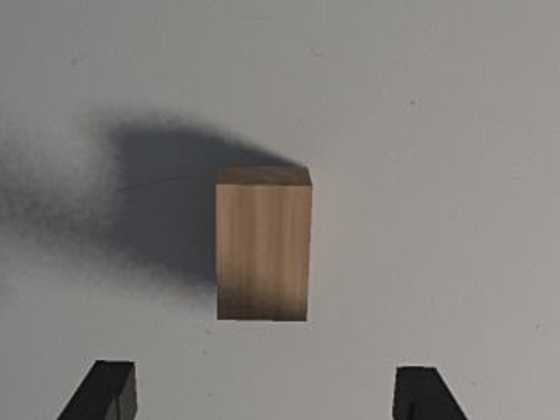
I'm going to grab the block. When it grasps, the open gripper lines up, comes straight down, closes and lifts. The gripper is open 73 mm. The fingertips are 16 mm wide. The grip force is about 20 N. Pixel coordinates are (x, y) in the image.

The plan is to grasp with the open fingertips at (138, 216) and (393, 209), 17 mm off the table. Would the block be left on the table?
No
